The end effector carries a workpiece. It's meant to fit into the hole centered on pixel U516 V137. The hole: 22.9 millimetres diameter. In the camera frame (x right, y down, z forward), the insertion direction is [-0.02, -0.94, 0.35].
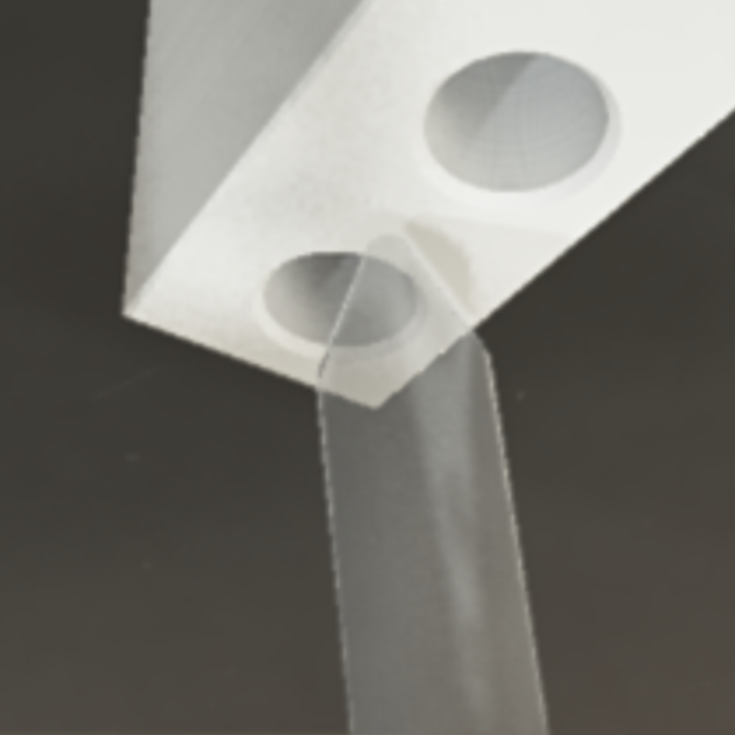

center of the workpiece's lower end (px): (387, 249)
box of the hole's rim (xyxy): [423, 62, 608, 202]
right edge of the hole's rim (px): (608, 135)
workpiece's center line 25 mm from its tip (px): (408, 412)
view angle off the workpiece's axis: 50°
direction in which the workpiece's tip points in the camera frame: [-0.12, -0.93, 0.35]
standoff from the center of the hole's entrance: 7.2 mm
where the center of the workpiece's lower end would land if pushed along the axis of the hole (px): (387, 204)
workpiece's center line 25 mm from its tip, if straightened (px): (387, 415)
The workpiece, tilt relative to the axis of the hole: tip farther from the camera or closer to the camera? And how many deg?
0°
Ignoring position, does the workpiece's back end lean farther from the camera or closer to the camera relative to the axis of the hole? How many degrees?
0°
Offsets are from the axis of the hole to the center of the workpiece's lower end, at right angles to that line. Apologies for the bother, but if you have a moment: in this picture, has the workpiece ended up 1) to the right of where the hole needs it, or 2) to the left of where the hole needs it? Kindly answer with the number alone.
2
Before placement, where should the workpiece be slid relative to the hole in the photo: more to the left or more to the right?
It should be slid more to the right.
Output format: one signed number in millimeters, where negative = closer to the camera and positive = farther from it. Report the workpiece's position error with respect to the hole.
11.2
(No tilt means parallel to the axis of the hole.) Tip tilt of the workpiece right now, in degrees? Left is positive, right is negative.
+6°
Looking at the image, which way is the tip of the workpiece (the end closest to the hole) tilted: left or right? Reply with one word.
left
